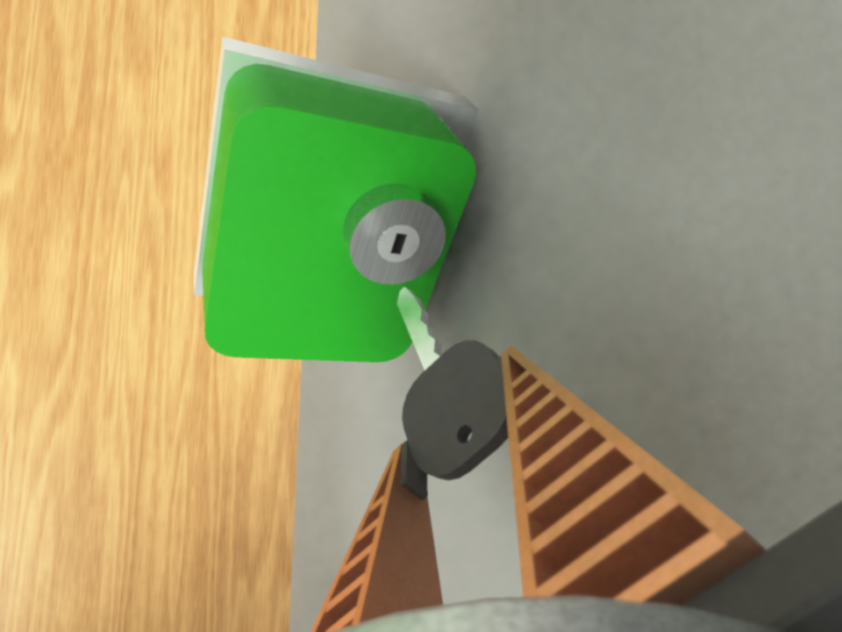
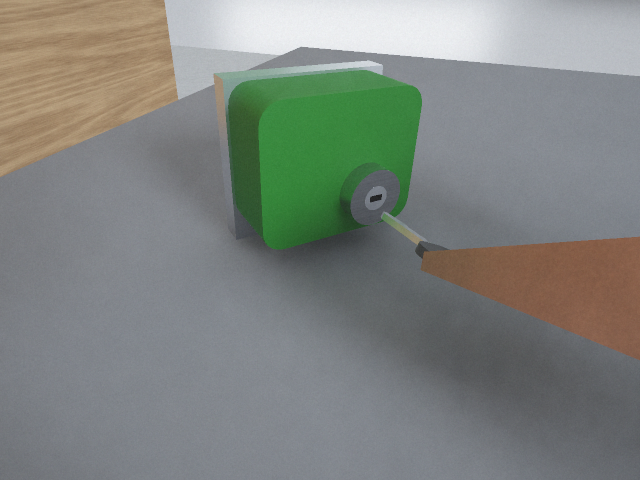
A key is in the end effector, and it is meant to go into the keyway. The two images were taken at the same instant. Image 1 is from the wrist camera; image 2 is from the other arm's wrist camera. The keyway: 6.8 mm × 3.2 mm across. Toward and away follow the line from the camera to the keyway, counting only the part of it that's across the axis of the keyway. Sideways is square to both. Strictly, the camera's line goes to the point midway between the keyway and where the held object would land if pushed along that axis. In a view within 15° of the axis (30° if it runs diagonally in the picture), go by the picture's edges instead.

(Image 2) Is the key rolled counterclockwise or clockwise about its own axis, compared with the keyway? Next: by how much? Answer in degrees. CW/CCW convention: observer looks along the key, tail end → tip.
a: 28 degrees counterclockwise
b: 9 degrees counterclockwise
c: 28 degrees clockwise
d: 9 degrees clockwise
c

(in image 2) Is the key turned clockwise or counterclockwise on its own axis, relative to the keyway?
Clockwise

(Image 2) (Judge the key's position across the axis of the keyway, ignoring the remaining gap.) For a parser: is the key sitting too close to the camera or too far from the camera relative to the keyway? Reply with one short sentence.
It is too close to the camera.

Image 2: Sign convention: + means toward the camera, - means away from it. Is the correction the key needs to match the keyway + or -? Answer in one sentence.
The correction is -.

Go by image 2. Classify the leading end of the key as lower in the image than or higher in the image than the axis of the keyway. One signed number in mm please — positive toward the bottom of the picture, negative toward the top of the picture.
3.9

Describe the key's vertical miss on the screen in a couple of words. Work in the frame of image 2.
Too far down

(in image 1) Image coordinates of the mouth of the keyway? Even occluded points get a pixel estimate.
[398, 243]

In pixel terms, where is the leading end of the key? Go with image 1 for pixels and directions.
[405, 291]

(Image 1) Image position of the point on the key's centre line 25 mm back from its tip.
[432, 351]

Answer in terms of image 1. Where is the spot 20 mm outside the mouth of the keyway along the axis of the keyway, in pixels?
[418, 284]

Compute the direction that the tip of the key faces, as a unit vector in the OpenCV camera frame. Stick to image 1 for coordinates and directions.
[-0.29, -0.61, 0.74]

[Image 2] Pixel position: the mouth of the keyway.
[375, 198]

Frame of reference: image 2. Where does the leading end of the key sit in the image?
[383, 214]

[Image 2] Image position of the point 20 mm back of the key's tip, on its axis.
[413, 235]

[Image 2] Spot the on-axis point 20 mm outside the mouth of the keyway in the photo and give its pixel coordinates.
[402, 217]

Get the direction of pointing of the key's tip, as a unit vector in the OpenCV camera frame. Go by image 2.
[-0.49, -0.47, 0.73]

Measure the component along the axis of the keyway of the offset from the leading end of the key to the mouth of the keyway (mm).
14.4

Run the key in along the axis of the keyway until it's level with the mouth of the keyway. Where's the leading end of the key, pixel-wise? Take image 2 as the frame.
[364, 200]

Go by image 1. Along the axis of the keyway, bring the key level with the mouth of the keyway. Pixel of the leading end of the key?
[392, 262]

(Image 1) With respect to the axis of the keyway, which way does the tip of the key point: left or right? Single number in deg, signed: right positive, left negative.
0

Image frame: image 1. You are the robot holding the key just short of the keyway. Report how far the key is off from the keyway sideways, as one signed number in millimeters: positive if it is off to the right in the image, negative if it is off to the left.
-4.0 mm

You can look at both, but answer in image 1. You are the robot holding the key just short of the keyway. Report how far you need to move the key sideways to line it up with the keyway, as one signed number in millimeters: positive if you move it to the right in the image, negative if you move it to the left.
+4.0 mm
